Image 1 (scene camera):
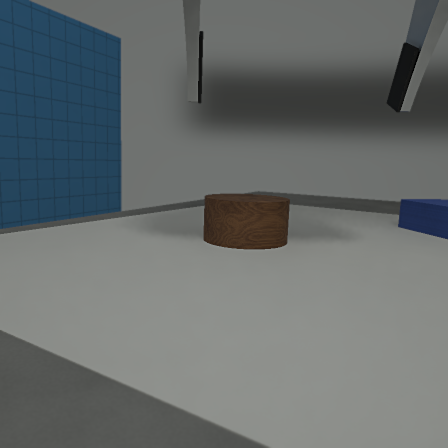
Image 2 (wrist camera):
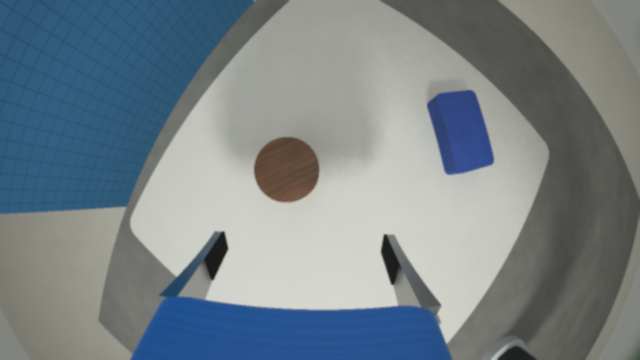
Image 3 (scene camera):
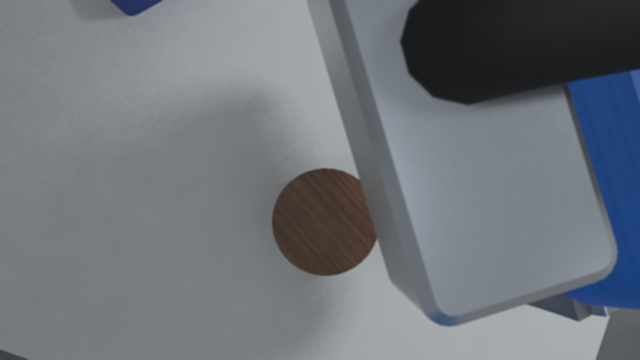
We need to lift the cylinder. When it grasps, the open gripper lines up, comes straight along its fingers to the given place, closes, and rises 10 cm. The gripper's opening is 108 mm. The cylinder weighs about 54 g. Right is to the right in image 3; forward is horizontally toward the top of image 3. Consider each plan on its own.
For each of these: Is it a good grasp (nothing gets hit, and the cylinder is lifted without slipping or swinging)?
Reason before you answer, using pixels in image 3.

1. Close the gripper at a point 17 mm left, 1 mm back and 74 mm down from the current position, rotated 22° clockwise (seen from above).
Open fingertips: (367, 256) and (386, 75)
Their height above the table: 16 mm
Way in: a finger hits the cylinder at (363, 258).
Answer: No.

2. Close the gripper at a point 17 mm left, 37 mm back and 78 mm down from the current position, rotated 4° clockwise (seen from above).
Open fingertips: (357, 136) and (396, 313)
Their height above the table: 12 mm
Way in: clear.
The fingers overlap it by 18 mm from their tips.
They only catch its edge, so the first finger pushes it aside.
Answer: No.

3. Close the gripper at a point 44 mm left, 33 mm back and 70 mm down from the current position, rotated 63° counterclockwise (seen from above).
Open fingertips: (240, 201) and (422, 235)
Their height above the table: 20 mm
Way in: clear.
The fingers overlap it by 16 mm from their tips.
Width at the pads: 60 mm
Once gripped, the pads press on it head-on.
Weight: about 54 g
Center of mass: (325, 220)
The pads can hold that.
Answer: Yes.

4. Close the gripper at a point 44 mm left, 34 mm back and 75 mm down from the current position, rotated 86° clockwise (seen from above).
Open fingertips: (245, 250) and (416, 188)
Their height above the table: 15 mm
Way in: clear.
The fingers overlap it by 21 mm from their tips.
Width at the pads: 60 mm
Once gripped, the pads press on it head-on.
Weight: about 54 g
Center of mass: (325, 220)
The pads can hold that.
Answer: Yes.

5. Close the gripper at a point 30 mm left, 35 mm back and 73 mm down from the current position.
Open fingertips: (329, 133) and (379, 309)
Their height above the table: 17 mm
Way in: clear.
The fingers overlap it by 19 mm from their tips.
Width at the pads: 56 mm
Once gripped, the pads press on it about 20° from head-on.
Weight: about 54 g
Center of mass: (325, 220)
The pads can hold that.
Answer: Yes.
